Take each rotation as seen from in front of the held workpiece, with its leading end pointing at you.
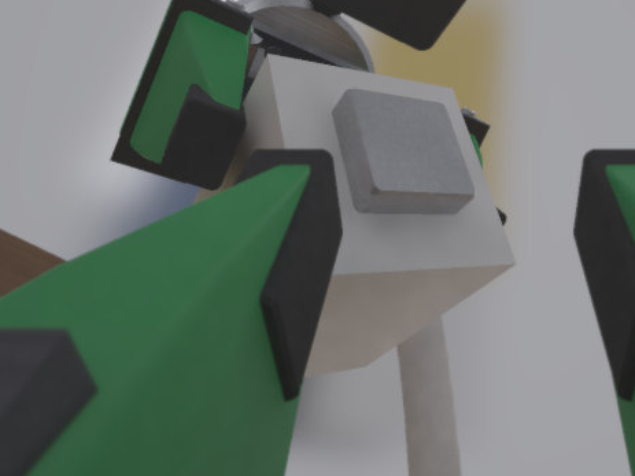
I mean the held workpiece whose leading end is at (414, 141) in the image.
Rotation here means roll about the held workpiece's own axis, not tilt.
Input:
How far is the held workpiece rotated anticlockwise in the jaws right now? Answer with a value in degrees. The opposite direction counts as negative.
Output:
18
